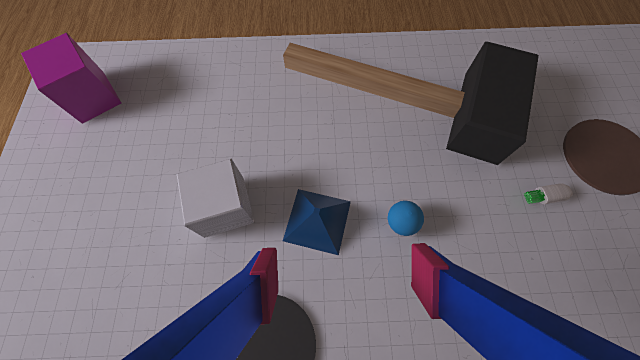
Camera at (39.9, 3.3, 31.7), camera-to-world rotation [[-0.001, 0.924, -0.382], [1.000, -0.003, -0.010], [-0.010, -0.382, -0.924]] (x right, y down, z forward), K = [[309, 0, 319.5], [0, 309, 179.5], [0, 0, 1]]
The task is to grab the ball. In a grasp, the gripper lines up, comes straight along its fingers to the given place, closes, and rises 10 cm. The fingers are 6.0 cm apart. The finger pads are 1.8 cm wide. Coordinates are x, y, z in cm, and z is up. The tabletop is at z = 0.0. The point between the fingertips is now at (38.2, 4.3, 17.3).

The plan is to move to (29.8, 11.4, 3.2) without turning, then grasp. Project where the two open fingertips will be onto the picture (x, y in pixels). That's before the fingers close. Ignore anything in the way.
(375, 197) and (437, 195)

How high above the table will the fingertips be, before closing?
3.2 cm

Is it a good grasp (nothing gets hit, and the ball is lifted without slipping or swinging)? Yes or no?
No
